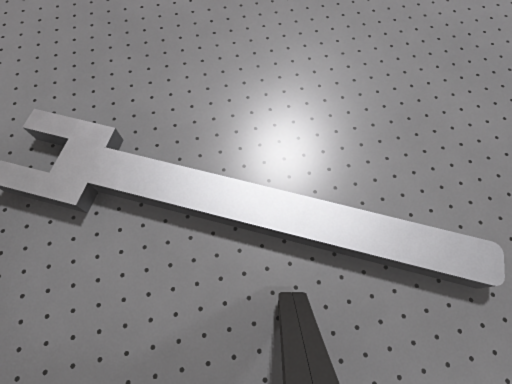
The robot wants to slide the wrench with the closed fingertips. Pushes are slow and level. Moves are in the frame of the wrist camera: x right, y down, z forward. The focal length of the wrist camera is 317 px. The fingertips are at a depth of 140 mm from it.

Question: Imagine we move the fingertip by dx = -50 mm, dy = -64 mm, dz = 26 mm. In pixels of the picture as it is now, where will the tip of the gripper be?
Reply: (189, 157)

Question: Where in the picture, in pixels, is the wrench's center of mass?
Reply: (220, 199)

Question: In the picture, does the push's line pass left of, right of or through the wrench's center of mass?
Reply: Through it

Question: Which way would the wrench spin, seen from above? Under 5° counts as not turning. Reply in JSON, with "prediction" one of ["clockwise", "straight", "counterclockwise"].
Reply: {"prediction": "straight"}

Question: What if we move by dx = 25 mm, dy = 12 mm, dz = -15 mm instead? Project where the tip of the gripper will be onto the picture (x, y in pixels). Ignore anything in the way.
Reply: (360, 340)
